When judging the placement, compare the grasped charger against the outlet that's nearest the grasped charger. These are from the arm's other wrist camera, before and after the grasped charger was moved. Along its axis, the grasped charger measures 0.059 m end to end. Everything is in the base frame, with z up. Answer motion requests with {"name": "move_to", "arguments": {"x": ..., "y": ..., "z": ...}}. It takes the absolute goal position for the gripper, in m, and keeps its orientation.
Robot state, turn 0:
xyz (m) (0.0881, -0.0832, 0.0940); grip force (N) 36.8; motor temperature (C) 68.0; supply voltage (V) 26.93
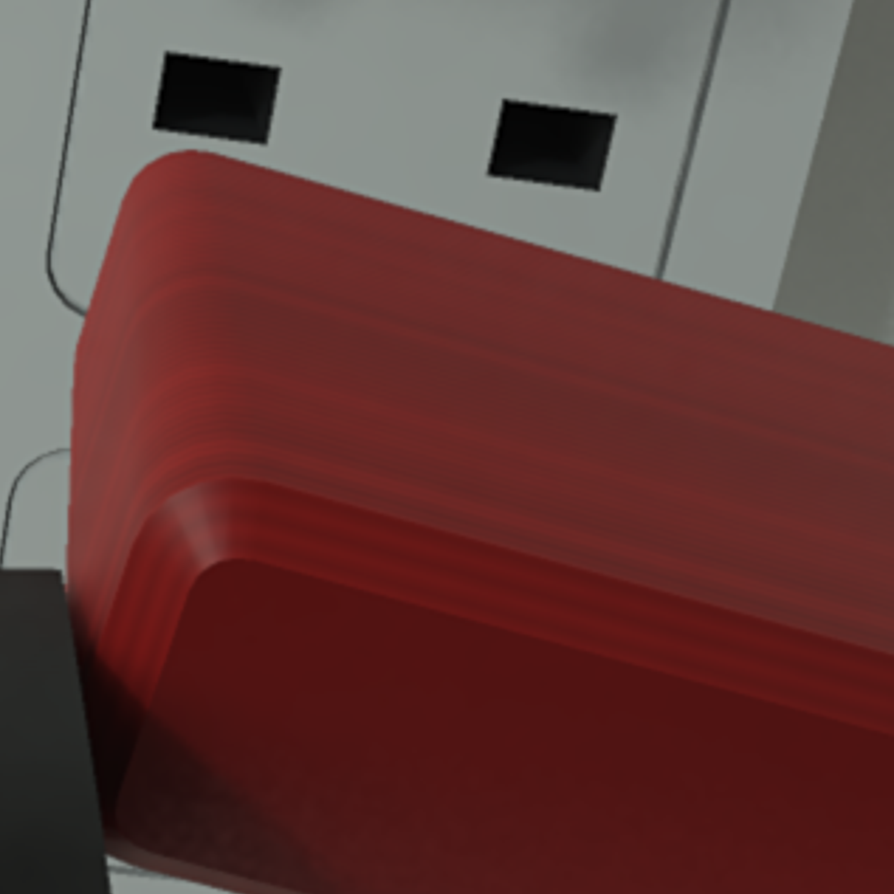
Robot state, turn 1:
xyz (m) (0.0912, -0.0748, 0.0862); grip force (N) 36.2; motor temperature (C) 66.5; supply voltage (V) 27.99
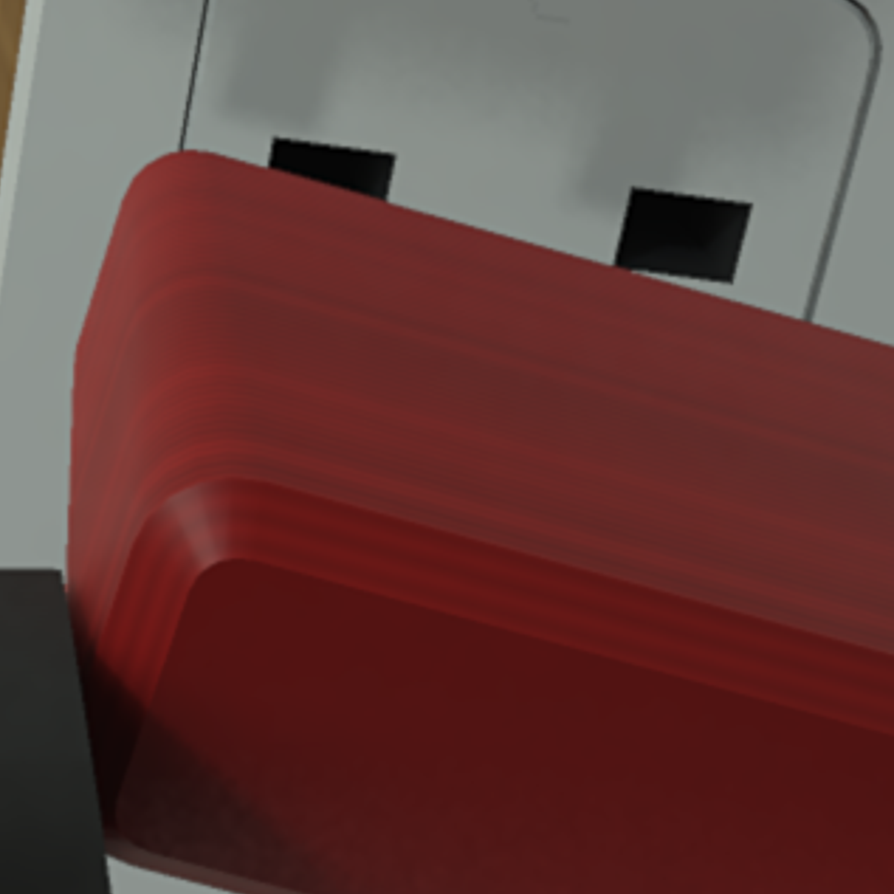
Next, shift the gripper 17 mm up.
{"name": "move_to", "arguments": {"x": 0.0912, "y": -0.0748, "z": 0.1032}}
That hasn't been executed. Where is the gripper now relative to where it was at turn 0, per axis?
(0.0031, 0.0084, -0.0078)
